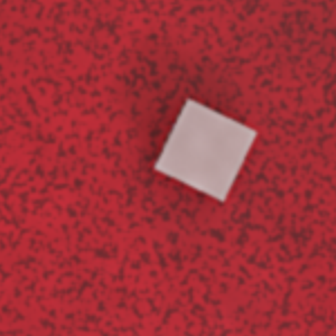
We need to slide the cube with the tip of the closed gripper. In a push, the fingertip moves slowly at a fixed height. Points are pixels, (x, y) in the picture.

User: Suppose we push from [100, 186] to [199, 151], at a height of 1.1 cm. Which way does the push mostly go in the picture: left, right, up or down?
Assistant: right

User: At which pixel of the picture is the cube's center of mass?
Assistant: [203, 150]

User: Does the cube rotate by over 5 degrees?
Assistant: No
